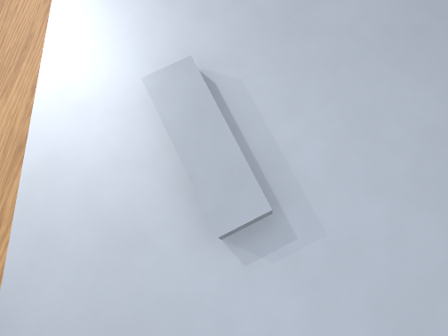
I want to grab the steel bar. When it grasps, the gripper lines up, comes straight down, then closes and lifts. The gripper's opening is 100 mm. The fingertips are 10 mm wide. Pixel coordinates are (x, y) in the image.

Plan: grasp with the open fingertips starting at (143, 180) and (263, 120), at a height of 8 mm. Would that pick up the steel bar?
Yes.
